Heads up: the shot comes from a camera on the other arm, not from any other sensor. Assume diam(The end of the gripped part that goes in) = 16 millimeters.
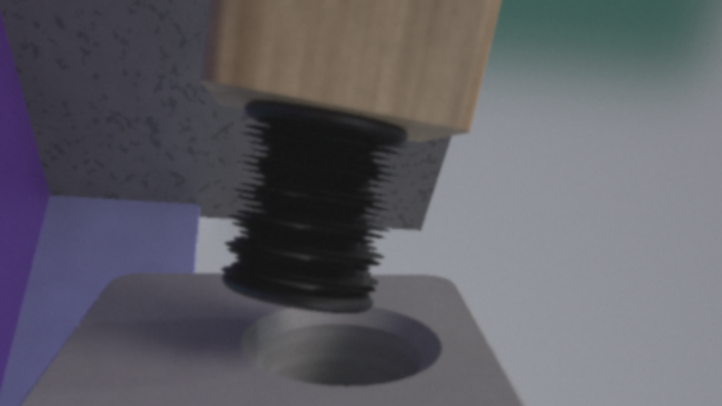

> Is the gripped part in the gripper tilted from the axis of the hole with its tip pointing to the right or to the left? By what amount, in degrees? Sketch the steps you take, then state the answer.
Tip at (296, 295)
20 mm back along its center line: (334, 77)
If it were straight, that would be at (298, 72)
The difference has a component of 35.4 px to the right
At about 11.34 px/mm, that's 35.4 / 11.34 = 3.1 mm
Its rear end leans asin(3.1 / 20) = 9° that way, so its tip points to the left
Answer: 9 degrees left
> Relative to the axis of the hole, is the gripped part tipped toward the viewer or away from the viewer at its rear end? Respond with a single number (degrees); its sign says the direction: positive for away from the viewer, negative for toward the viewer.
11
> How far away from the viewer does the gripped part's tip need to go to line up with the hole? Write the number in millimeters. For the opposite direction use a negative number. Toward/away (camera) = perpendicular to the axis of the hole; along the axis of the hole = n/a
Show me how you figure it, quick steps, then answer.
Tip at (296, 295), hole at (340, 340)
Gap along the axis ≈ 4.9 mm
Pushed straight in, it lands at (296, 340)
Its miss has a component of 1.3 px toward the viewer
Scale that way ≈ 3.91 px/mm
Offset = 1.3 / 3.91 = 0.3 mm
Answer: 0.3
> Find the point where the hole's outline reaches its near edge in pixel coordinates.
(342, 377)
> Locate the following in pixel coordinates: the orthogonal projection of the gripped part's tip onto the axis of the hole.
(342, 295)
